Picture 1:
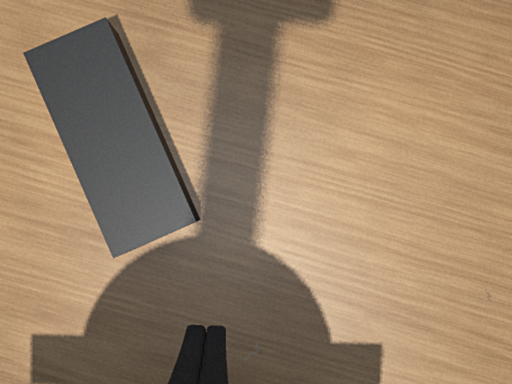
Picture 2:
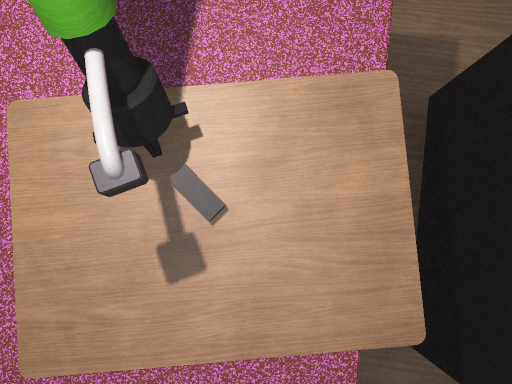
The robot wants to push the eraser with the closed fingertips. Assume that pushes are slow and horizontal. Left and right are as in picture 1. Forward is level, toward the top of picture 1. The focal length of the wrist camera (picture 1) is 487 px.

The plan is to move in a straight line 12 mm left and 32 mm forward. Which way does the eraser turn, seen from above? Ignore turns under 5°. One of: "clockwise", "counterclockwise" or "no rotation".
no rotation

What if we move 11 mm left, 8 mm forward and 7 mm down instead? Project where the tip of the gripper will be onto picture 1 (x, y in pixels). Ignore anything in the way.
(170, 308)
